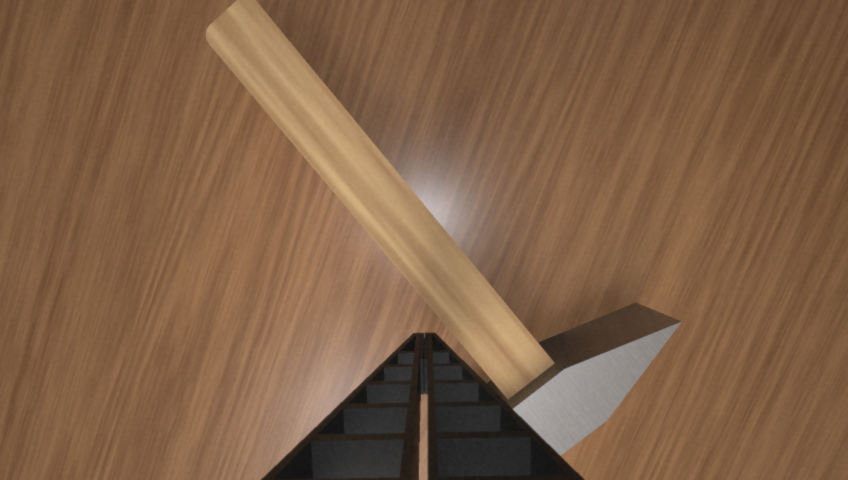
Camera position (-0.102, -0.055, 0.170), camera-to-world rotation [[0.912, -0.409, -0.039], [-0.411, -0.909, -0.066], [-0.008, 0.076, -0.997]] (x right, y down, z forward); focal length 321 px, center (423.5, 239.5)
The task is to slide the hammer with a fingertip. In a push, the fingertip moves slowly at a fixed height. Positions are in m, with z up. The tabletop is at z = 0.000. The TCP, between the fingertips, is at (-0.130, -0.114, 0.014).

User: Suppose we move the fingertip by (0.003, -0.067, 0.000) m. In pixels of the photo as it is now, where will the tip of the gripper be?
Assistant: (483, 460)

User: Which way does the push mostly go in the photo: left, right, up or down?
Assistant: down

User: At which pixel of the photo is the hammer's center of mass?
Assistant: (523, 381)

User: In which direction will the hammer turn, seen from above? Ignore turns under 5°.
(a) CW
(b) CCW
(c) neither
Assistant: b
